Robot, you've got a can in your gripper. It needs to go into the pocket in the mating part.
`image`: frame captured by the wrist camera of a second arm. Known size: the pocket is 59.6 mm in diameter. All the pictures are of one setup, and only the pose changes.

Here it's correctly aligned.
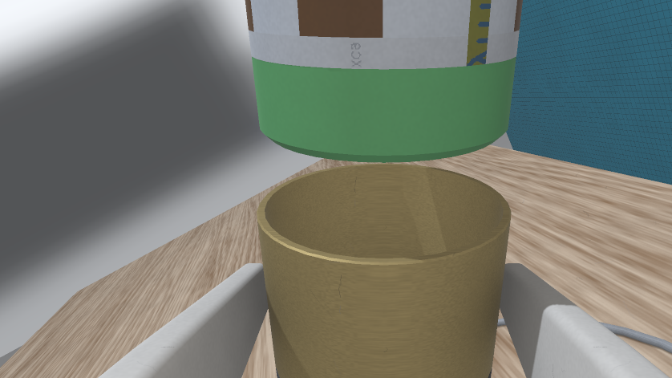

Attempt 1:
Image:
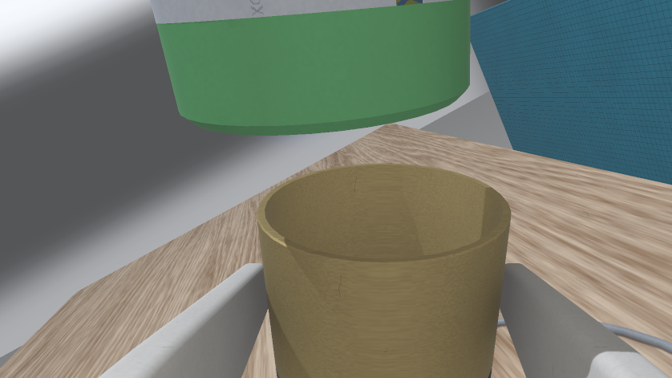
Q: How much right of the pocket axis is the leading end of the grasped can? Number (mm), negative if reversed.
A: -12.1

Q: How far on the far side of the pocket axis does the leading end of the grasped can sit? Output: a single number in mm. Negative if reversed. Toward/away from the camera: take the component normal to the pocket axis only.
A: -12.5
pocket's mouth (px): (383, 201)
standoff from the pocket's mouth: 27.8 mm

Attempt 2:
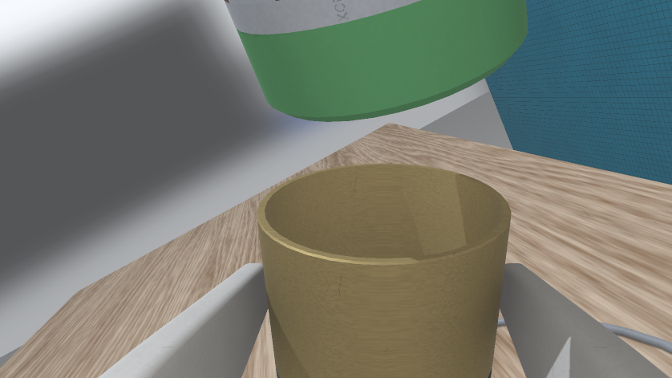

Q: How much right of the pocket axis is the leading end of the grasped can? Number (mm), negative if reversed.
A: +2.0

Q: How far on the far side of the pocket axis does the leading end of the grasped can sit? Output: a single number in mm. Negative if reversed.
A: -2.4
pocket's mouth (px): (383, 201)
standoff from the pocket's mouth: 34.0 mm

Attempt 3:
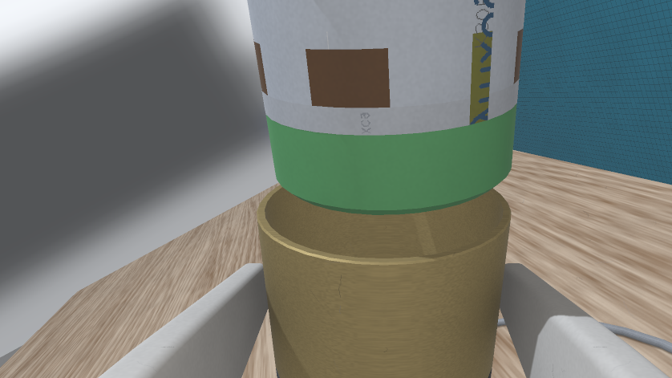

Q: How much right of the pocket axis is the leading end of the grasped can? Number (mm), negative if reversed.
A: +2.2

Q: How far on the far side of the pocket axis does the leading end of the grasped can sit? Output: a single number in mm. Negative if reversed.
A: +1.3
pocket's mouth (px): (383, 201)
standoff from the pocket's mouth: 8.7 mm

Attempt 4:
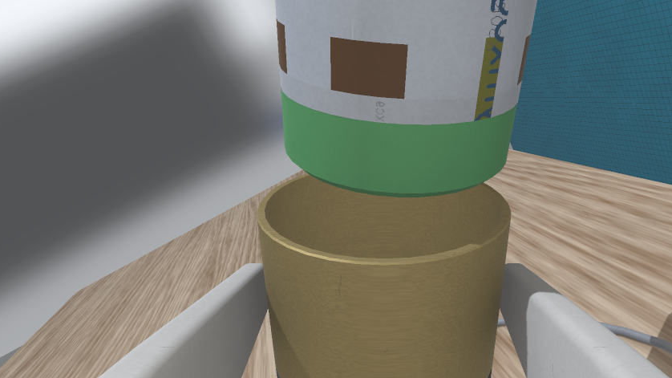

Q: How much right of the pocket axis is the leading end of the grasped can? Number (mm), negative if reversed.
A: +2.9

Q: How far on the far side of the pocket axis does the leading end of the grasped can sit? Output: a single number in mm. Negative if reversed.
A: +10.3
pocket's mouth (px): (383, 201)
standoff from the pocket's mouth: 10.3 mm

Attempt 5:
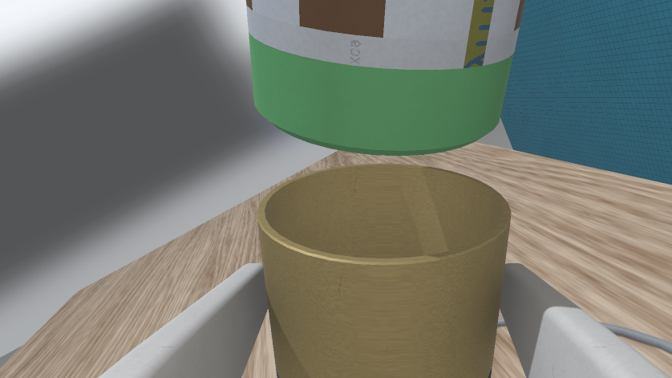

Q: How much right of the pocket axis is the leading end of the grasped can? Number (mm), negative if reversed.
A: -1.4

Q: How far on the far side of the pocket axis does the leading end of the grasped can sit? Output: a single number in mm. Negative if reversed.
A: +2.9
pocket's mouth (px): (383, 201)
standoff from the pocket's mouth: 23.1 mm
